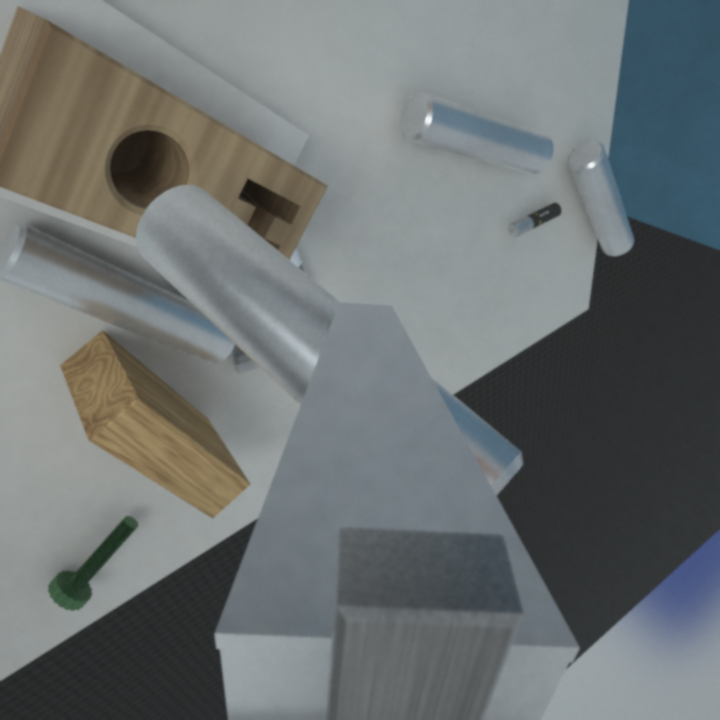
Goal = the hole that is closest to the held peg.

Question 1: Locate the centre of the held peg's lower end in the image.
(172, 222)
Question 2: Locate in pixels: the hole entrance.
(153, 172)
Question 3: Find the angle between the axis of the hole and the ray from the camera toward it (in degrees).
21°
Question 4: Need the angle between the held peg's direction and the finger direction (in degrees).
52°
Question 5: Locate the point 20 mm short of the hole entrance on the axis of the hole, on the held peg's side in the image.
(172, 190)
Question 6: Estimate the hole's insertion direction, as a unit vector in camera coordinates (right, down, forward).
[-0.55, -0.49, 0.68]
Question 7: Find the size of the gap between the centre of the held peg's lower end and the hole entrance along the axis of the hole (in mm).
38.5 mm
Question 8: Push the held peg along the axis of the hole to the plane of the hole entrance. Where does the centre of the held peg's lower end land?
(134, 183)
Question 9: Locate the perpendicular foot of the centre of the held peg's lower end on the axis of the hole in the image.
(194, 209)
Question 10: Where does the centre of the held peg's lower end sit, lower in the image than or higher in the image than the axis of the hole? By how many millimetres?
Lower, 2.4 mm
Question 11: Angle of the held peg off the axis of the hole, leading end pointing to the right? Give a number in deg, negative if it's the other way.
-15
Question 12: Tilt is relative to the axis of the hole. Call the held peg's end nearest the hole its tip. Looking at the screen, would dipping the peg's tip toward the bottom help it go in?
Yes
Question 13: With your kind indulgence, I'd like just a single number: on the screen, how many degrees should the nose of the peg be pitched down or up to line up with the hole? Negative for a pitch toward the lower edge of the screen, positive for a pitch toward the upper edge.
-18°
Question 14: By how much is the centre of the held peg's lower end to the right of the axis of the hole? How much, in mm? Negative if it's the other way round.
-6.6
